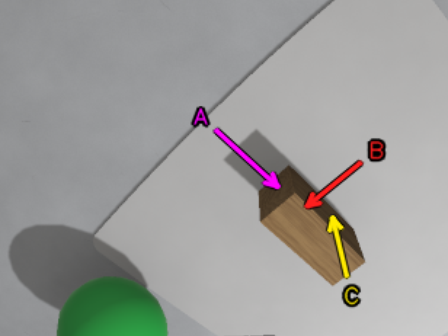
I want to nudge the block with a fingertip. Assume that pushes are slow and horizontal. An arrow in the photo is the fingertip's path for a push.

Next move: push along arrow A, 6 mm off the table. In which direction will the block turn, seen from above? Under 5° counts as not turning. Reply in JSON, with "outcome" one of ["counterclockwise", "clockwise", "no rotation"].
{"outcome": "no rotation"}
